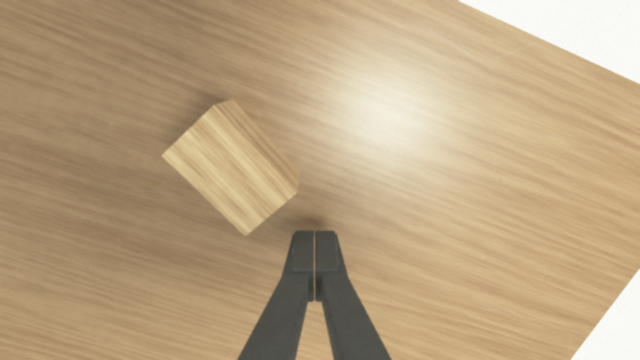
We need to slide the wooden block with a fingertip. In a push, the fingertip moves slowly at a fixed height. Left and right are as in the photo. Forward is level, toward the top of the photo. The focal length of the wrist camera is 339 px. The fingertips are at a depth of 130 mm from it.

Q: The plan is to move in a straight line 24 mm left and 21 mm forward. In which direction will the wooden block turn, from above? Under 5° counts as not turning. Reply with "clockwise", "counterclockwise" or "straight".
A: clockwise

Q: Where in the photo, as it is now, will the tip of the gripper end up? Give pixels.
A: (248, 193)

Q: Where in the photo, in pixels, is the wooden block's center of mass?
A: (238, 164)

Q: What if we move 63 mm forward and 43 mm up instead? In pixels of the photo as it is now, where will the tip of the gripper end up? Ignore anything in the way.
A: (313, 70)

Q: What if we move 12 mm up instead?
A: (314, 261)

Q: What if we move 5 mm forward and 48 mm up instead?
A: (314, 321)

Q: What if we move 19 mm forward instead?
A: (314, 198)

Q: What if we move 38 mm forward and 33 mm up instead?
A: (314, 172)
